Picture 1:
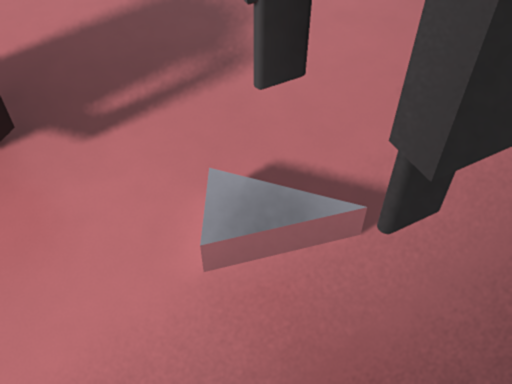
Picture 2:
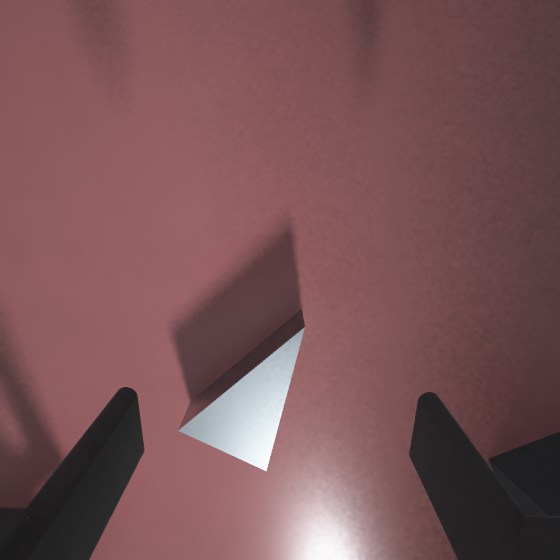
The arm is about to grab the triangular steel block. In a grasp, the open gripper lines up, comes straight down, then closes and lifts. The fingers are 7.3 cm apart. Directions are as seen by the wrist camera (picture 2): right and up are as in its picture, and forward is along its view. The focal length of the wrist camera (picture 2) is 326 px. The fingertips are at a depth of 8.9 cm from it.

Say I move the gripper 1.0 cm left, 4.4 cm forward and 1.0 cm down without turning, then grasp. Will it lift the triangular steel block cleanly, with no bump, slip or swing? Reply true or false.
true

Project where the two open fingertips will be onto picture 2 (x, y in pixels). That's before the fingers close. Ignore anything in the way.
[165, 398] and [344, 401]

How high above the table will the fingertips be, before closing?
1.1 cm

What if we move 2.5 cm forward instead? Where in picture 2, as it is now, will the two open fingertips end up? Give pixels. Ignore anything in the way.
[173, 388] and [382, 392]

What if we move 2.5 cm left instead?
[49, 420] and [318, 424]

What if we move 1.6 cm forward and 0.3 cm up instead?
[164, 388] and [390, 392]

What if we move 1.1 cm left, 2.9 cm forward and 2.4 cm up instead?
[146, 320] and [347, 323]

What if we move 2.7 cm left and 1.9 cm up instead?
[43, 350] and [311, 354]

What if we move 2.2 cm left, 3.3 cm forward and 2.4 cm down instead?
[121, 445] and [316, 448]
